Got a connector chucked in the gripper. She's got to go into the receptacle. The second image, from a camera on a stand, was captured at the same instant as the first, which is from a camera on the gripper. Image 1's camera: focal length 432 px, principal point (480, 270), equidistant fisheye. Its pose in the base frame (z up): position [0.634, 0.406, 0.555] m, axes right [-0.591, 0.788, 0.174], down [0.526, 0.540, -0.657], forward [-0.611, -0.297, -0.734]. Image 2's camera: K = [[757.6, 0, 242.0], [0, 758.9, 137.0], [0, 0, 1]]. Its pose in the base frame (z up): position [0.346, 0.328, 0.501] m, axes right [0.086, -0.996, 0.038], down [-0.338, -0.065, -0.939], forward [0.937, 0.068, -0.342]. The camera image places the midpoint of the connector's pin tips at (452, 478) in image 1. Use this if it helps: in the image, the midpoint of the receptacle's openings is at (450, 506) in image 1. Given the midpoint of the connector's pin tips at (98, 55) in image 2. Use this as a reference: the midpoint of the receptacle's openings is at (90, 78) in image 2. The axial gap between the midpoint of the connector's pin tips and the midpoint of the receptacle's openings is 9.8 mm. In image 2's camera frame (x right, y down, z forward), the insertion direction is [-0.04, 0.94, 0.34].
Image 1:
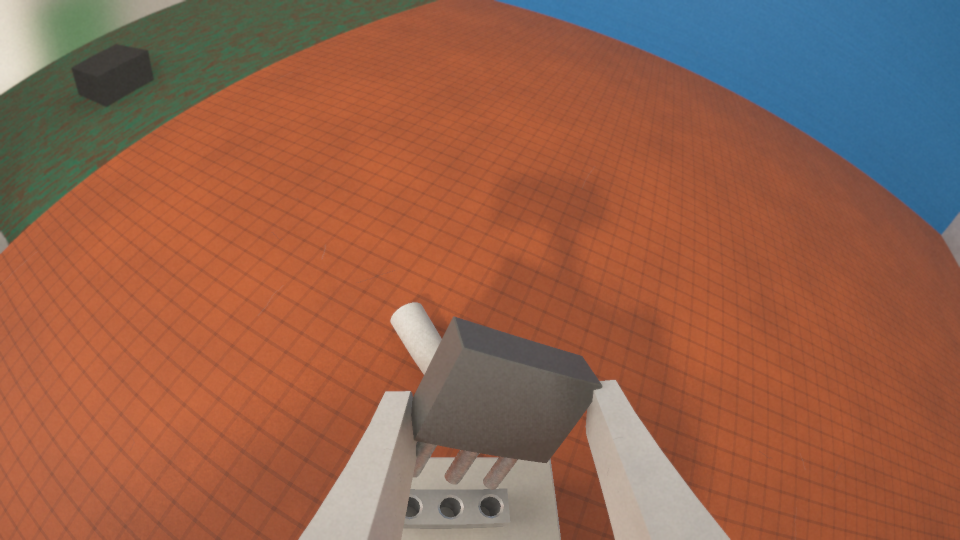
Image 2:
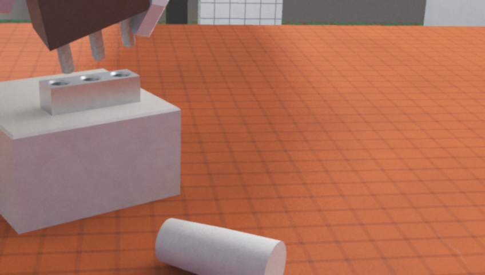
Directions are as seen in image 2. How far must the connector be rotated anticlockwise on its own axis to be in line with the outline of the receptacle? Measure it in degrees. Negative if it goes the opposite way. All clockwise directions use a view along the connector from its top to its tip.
0

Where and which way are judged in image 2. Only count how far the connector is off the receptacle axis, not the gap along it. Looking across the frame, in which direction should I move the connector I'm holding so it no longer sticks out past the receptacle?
To the left.

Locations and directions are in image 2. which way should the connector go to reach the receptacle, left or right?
left

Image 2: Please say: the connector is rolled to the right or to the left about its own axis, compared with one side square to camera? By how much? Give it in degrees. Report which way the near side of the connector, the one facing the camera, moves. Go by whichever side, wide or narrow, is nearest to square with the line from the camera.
21 degrees right

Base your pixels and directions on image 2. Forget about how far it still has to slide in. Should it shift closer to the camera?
No

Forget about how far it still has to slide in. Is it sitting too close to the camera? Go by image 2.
Yes

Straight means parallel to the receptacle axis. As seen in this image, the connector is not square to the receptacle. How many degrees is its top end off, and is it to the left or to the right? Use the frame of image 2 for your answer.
6 degrees, to the left

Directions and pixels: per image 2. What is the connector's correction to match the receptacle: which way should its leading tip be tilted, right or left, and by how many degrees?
Left, 6 degrees

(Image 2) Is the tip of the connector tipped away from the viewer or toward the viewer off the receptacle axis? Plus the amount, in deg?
31 degrees away

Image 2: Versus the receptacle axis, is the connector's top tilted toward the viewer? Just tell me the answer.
Yes

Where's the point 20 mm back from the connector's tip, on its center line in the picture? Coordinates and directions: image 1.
(483, 430)

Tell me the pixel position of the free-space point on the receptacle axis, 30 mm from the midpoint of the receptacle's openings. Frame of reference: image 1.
(465, 485)

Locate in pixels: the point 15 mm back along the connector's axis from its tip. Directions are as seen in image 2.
(93, 24)

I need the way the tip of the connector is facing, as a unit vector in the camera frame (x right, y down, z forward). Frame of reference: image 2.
[-0.03, 0.62, 0.79]

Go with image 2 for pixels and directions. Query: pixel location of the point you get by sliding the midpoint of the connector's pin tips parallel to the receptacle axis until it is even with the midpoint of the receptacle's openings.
(99, 82)

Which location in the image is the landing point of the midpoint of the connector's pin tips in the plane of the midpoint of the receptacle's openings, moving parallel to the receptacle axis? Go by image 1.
(448, 485)
